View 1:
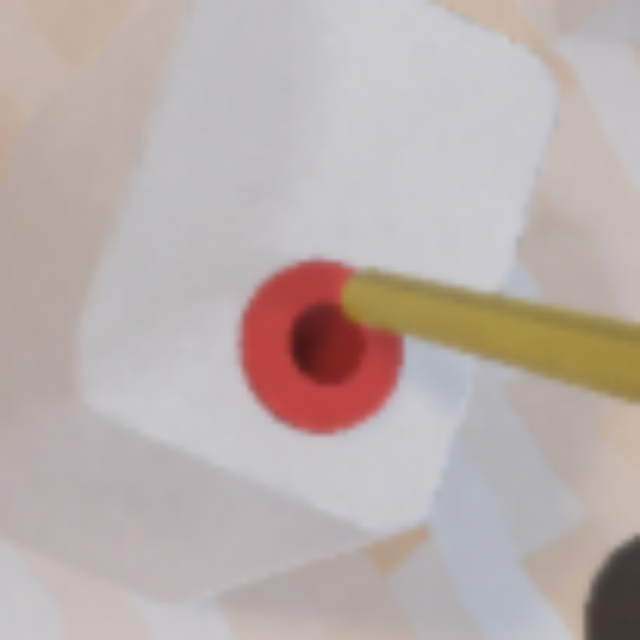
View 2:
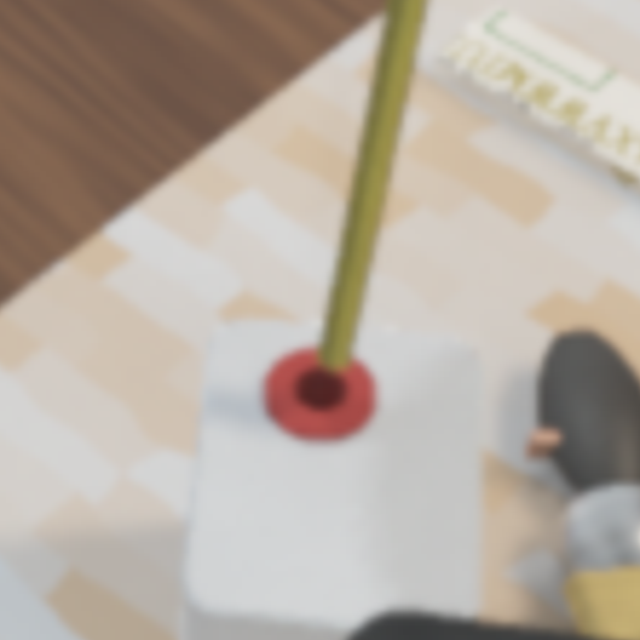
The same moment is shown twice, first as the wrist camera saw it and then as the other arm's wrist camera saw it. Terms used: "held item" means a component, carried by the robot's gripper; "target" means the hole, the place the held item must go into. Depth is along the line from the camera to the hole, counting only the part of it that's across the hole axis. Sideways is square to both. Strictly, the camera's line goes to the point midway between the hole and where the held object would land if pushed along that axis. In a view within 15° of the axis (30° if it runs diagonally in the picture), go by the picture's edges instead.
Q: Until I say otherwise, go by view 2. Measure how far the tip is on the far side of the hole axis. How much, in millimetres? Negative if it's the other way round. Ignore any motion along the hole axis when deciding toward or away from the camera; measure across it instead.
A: -2
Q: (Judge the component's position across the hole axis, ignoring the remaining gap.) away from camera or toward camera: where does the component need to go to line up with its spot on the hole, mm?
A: away from camera, 2 mm
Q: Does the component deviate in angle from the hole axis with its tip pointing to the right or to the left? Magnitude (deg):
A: 3.1 degrees left
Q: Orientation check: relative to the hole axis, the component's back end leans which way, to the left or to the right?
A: right
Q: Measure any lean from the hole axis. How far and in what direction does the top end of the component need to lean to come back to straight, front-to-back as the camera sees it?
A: 20.9° toward the camera
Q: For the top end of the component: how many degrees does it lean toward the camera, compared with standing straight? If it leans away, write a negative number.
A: -20.9°
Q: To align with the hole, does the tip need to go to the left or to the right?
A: left
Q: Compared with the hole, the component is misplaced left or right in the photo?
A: Right
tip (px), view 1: (369, 295)
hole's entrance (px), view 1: (327, 343)
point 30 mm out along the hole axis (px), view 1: (506, 251)
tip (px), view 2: (333, 358)
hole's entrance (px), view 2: (320, 388)
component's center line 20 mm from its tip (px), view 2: (363, 217)
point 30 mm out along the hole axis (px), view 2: (341, 235)
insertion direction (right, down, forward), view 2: [0.07, 0.57, 0.82]
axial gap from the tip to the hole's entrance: 9 mm
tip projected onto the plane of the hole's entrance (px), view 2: (327, 400)
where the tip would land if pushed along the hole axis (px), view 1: (322, 320)
